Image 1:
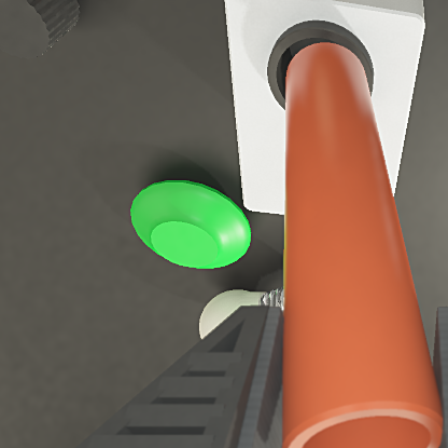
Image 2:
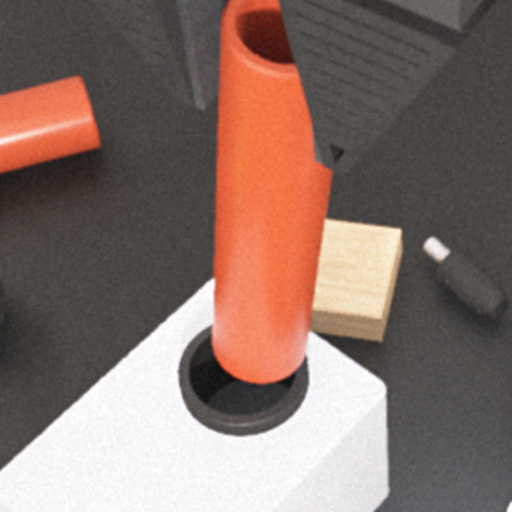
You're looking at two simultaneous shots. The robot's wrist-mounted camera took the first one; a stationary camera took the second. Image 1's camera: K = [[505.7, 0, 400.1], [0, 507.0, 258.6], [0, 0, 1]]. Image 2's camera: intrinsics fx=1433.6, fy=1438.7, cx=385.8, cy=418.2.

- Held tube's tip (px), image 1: x=326, y=82
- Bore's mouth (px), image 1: x=320, y=81
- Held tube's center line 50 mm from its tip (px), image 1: x=337, y=180
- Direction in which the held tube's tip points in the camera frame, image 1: [-0.15, -0.70, 0.69]
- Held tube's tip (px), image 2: x=260, y=341
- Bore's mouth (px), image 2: x=242, y=368
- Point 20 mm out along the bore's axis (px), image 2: x=234, y=324
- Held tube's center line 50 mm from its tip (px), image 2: x=269, y=229
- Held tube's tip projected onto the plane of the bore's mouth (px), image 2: x=263, y=361
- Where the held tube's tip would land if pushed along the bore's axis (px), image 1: x=329, y=68
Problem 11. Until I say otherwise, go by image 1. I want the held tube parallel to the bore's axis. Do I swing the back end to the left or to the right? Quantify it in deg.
Left, 8.1°
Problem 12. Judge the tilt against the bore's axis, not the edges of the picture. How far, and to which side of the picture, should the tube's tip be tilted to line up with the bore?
8.1° to the right
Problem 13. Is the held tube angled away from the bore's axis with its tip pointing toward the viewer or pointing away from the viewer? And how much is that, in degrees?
Away, 3.4°
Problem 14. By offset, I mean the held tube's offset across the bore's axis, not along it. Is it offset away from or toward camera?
Toward
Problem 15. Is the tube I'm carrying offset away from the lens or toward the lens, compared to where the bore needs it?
It's offset toward the lens.
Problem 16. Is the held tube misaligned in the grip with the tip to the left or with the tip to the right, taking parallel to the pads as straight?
Left
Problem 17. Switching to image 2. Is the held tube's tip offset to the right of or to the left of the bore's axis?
Right
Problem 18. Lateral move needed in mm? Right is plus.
-5.7 mm
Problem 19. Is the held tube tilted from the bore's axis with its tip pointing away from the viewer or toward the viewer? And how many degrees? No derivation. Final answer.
Away, 5.3°
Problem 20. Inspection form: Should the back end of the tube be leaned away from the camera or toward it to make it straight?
The back end should be leaned 5.3° away from the camera.
